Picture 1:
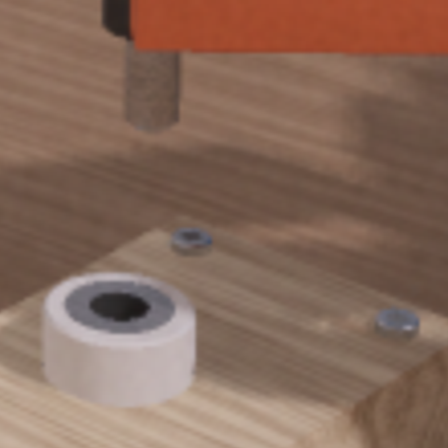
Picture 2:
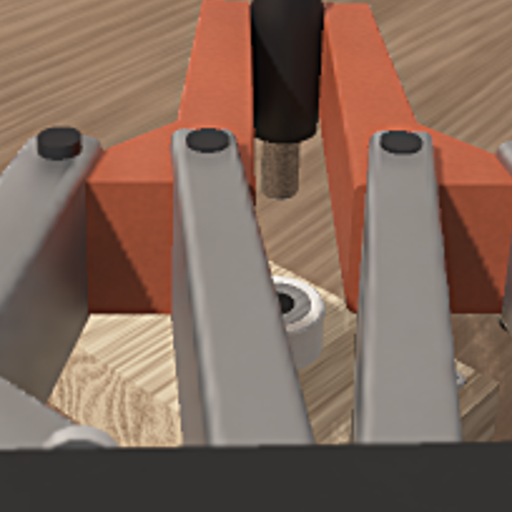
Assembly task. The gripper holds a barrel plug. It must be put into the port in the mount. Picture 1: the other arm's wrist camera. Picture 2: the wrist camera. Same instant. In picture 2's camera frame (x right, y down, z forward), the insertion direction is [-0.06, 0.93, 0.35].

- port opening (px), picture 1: (119, 306)
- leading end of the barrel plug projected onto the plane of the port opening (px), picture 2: (273, 313)
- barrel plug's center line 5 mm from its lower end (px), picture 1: (152, 78)

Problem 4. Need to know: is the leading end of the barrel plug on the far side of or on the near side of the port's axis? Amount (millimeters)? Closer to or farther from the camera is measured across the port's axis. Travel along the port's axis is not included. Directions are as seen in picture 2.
near side, 3 mm

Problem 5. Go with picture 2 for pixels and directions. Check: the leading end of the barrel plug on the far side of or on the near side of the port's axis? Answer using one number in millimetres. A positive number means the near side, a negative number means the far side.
3
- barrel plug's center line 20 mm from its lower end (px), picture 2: (284, 69)
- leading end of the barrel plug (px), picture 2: (279, 194)
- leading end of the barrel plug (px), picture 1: (151, 123)
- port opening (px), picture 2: (275, 303)
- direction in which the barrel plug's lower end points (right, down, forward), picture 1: [0.05, 0.94, 0.35]
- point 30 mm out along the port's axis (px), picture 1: (126, 38)
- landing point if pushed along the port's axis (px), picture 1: (145, 308)

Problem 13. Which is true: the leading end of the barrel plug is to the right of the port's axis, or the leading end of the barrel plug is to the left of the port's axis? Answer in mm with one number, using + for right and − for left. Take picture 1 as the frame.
3

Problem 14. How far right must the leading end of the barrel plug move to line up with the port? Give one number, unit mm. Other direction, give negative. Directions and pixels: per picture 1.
-3
